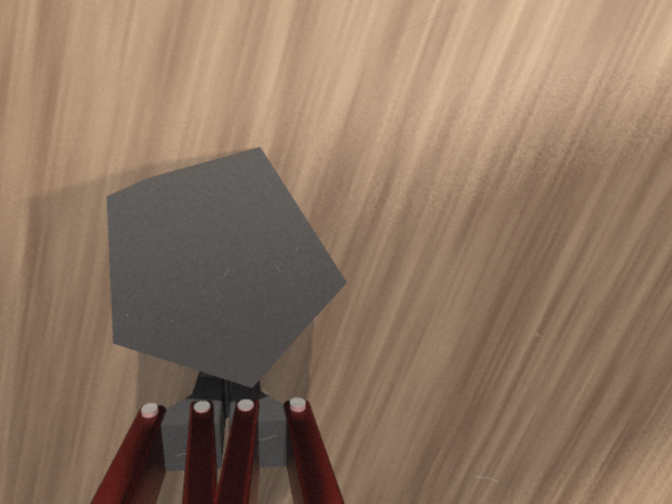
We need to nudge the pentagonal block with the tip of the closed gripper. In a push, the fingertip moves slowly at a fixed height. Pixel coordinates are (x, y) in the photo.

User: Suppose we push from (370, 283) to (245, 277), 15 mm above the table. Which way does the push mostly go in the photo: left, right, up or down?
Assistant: left

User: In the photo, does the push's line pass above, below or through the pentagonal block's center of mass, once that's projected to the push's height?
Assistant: Below it

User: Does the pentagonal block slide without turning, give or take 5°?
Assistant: No.
